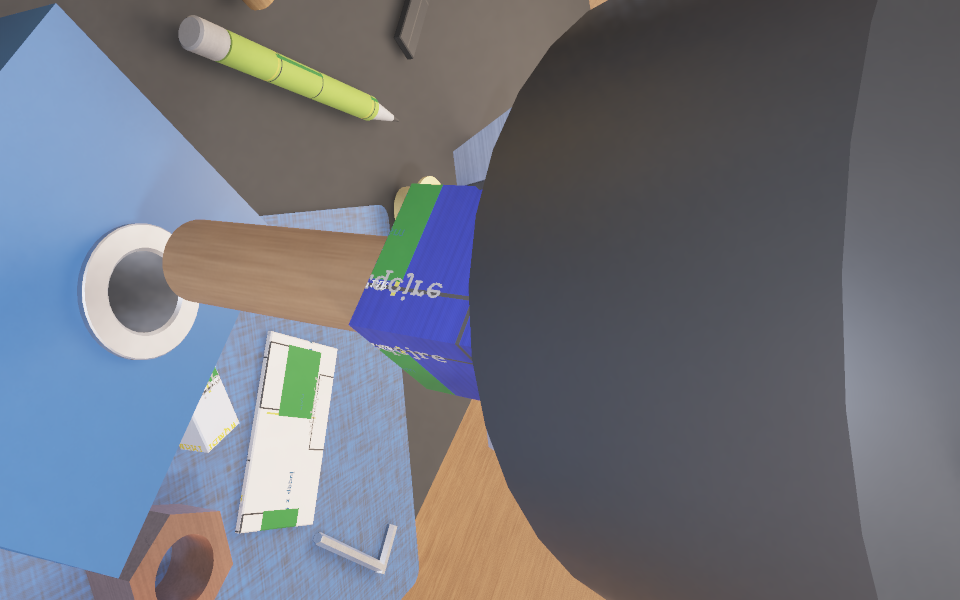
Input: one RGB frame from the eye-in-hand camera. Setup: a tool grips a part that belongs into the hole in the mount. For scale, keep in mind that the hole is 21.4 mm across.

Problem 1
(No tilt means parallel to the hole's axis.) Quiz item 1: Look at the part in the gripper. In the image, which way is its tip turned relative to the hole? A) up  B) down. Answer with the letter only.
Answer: A
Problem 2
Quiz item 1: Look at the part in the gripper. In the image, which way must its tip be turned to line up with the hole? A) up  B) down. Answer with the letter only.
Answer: B
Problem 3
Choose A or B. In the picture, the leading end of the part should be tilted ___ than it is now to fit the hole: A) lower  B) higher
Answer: A
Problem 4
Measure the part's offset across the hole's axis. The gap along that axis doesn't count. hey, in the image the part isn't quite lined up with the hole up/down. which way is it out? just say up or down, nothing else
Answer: up
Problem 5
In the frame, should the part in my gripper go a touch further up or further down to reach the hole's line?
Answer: down
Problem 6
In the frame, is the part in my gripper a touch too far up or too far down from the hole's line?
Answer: up
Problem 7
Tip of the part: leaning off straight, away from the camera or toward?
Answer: Away
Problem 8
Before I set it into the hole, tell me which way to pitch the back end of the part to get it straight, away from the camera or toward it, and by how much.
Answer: Away from the camera by 5.9°
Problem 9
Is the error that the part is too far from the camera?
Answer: Yes
